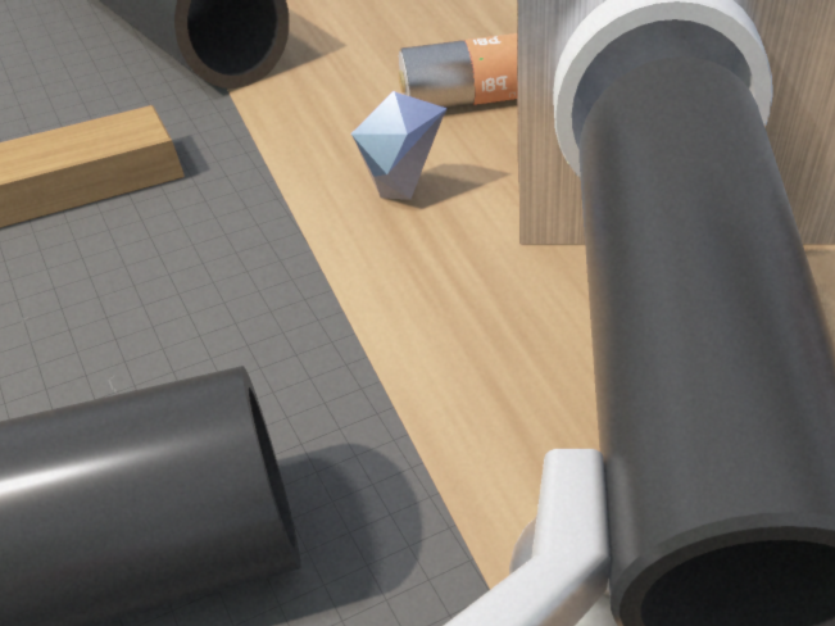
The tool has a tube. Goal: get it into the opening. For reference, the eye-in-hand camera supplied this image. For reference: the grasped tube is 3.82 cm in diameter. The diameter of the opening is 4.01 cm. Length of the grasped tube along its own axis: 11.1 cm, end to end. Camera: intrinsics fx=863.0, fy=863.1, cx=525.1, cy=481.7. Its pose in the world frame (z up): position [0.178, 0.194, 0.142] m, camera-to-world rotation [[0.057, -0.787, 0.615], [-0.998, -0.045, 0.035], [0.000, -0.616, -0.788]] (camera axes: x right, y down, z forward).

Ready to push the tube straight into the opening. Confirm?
Yes. It's lined up and straight, so guide it straight in.
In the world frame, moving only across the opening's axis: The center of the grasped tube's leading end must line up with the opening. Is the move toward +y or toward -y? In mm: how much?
0.1 mm +y
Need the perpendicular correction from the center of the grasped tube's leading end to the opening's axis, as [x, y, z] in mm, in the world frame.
[0.0, 0.1, 0.0]
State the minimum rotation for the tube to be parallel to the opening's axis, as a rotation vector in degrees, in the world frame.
[0, 0, 0]
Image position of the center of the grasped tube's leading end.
[669, 147]
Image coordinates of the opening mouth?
[662, 113]
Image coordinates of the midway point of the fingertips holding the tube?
[729, 475]
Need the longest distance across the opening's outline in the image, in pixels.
190
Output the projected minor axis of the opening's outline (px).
165
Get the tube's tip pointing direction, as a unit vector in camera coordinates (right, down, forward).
[0.00, -0.78, 0.62]
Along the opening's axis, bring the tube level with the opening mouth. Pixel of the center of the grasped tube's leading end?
[663, 113]
